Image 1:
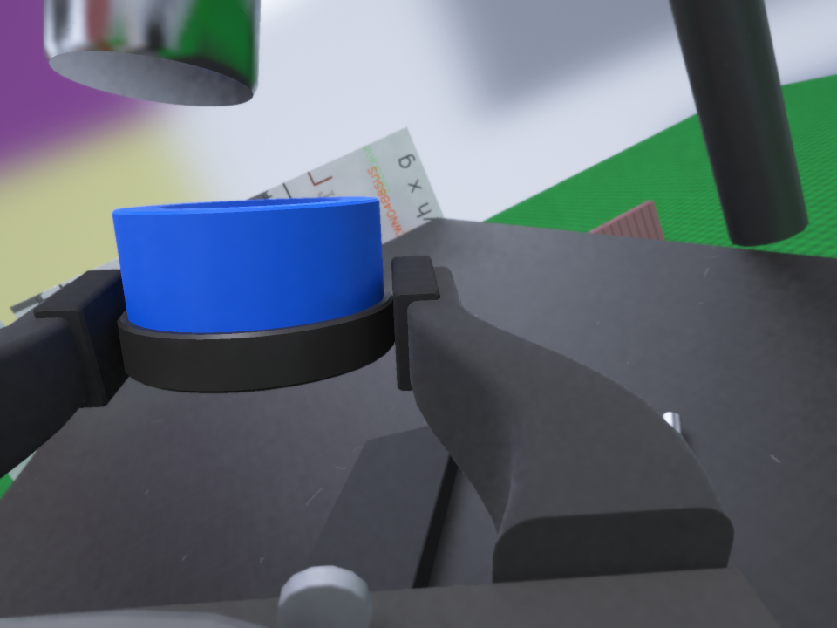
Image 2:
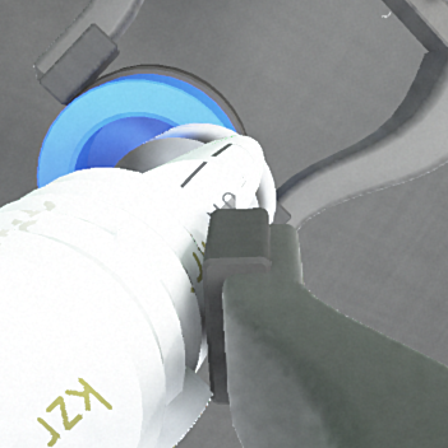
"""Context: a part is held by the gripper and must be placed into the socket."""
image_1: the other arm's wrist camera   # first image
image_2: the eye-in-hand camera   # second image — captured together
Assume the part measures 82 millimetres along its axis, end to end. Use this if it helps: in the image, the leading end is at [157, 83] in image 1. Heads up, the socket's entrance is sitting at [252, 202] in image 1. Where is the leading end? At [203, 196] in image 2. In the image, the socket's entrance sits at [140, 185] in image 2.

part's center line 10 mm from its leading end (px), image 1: [158, 5]
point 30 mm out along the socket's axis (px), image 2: [115, 220]
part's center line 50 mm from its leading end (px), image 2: [114, 283]
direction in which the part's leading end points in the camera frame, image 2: [0.14, -0.33, 0.93]
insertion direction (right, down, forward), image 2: [-0.02, -0.32, 0.95]
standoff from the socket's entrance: 16.6 mm
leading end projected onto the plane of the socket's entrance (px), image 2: [209, 178]
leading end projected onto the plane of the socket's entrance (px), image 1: [173, 208]
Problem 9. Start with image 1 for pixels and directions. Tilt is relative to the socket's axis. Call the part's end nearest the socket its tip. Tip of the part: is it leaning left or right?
Left.
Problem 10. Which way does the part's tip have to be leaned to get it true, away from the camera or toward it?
Away
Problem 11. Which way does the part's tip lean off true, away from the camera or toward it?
Toward
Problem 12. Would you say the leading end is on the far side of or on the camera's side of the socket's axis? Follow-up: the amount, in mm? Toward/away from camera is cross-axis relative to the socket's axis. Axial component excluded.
camera's side, 7.6 mm
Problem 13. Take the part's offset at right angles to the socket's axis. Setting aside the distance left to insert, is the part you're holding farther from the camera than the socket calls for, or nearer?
Nearer
